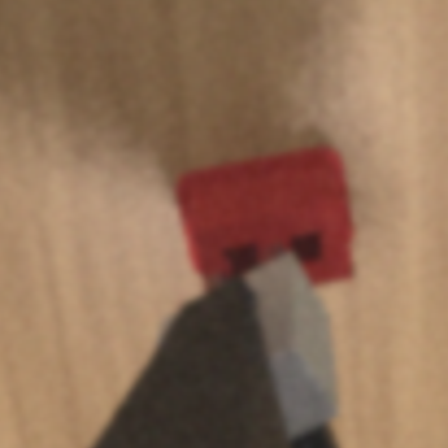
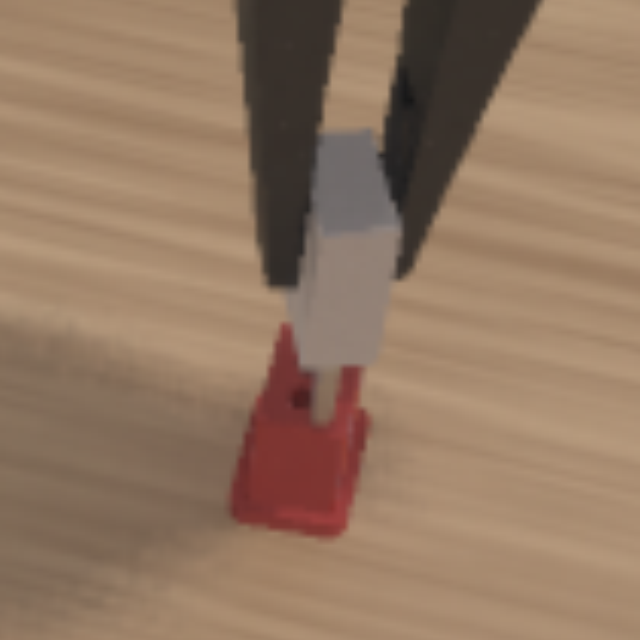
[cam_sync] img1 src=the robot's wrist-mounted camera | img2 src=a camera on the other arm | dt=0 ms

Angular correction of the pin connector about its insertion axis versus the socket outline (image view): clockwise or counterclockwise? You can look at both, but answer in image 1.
clockwise
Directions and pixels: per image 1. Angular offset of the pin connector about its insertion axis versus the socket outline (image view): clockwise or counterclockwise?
counterclockwise
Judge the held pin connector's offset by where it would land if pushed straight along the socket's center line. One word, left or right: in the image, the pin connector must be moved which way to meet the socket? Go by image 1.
right
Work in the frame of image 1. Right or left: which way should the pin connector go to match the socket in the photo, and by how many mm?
Right, 3.6 mm
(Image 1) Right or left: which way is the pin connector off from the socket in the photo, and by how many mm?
Left, 3.6 mm
